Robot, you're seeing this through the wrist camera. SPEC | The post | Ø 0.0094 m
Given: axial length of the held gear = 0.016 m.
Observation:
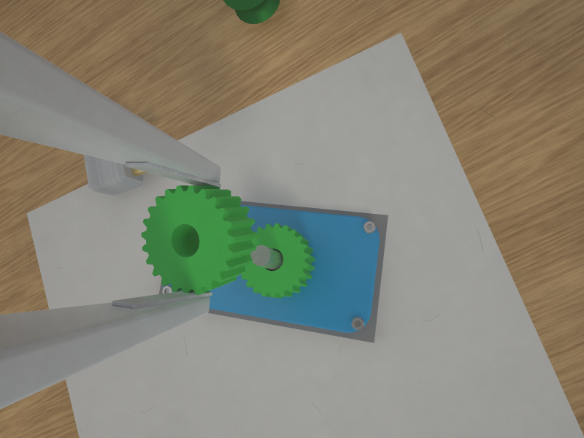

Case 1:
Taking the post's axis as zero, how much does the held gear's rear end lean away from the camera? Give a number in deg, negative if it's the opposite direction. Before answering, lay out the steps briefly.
Leading end at x=212, y=235
10 mm back along its center line: x=196, y=238
If it were straight, that would be at x=199, y=231
The difference has a component of 1.0 px further from the camera
At about 2.59 px/mm, that's 1.0 / 2.59 = 0.4 mm
Its rear end leans asin(0.4 / 10) = 2° that way, so its leading end points nearer to the camera
Answer: 2
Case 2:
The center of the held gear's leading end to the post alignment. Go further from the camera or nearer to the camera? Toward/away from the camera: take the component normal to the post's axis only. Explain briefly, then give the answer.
Leading end at x=212, y=235, post at x=260, y=255
Gap along the axis ≈ 38.1 mm
Pushed straight on, it lands at x=248, y=249
Its miss has a component of 13.4 px further from the camera
Scale that way ≈ 2.07 px/mm
Offset = 13.4 / 2.07 = 6.5 mm
Answer: Nearer
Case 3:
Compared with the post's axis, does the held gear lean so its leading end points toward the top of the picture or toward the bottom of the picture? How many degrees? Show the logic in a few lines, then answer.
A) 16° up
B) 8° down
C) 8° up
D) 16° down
Leading end at x=212, y=235
10 mm back along its center line: x=196, y=238
If it were straight, that would be at x=199, y=231
The difference has a component of 8.1 px toward the bottom of the picture
At about 2.92 px/mm, that's 8.1 / 2.92 = 2.8 mm
Its rear end leans asin(2.8 / 10) = 16° that way, so its leading end points toward the top of the picture
Answer: A
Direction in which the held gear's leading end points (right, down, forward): [0.37, -0.06, 0.93]
